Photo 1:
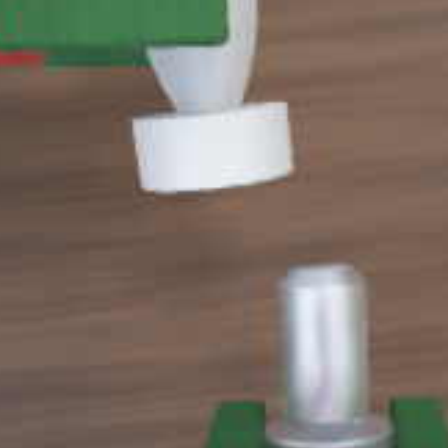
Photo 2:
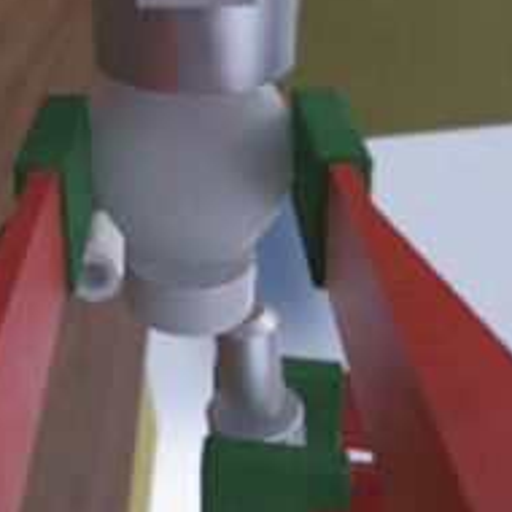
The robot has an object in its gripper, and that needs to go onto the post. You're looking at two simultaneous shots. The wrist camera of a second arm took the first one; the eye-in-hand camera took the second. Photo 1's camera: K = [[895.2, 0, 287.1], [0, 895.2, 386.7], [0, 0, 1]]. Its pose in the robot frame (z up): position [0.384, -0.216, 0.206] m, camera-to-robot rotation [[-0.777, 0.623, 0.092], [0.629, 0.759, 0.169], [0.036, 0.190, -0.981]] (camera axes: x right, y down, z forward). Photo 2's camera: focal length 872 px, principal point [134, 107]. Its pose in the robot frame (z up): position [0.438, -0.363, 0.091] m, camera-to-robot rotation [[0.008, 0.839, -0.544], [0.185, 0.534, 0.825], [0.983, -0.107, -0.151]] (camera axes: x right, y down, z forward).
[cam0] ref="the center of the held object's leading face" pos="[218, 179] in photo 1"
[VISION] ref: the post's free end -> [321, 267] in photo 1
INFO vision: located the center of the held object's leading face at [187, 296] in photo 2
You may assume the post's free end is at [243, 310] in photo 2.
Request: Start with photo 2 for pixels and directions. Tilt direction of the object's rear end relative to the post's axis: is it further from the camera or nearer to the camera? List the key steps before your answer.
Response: Leading end at [187, 296]
30 mm back along its center line: [191, 137]
If it were straight, that would be at [167, 132]
The difference has a component of 5.3 px nearer to the camera
At about 2.46 px/mm, that's 5.3 / 2.46 = 2.2 mm
Its rear end leans asin(2.2 / 30) = 4° that way, so its leading end points further from the camera
=> Nearer
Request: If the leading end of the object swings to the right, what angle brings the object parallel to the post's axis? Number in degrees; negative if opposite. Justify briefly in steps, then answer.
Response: Leading end at [187, 296]
30 mm back along its center line: [191, 137]
If it were straight, that would be at [167, 132]
The difference has a component of 23.5 px to the right
At about 6.45 px/mm, that's 23.5 / 6.45 = 3.6 mm
Its rear end leans asin(3.6 / 30) = 7° that way, so its leading end points to the left
=> 7
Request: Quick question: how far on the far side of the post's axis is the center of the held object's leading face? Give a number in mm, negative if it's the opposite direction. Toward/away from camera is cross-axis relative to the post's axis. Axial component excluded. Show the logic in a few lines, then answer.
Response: Photo 2: leading end at [187, 296], post at [243, 310]
Photo 1: leading end at [218, 179], post at [321, 267]
Let g be the gap along the axis, d the offset away from photo 2's camera, and s the offset to the right in photo 2
s ≈ -9.4 mm
In photo 2 it looks 3.0 mm out along the axis: 0.83 g + 0.56 d + 0.02 s = 3.0
In photo 1 it looks -14.3 mm across the axis (right is positive): 0.99 d + 0.15 s = -14.3
Solving: g = 12.6 mm, d = -13.0 mm
=> -13.0
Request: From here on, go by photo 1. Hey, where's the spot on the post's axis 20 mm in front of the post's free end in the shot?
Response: [315, 115]
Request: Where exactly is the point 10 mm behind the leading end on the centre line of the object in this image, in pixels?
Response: [208, 106]
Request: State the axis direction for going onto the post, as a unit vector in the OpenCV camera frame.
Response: [0.05, 0.98, 0.22]
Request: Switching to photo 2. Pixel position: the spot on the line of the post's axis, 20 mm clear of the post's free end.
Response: [233, 215]
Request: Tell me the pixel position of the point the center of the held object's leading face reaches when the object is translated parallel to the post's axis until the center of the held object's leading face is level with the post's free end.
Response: [195, 358]
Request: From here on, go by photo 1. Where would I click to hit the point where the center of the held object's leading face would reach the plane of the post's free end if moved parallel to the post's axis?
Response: [223, 267]
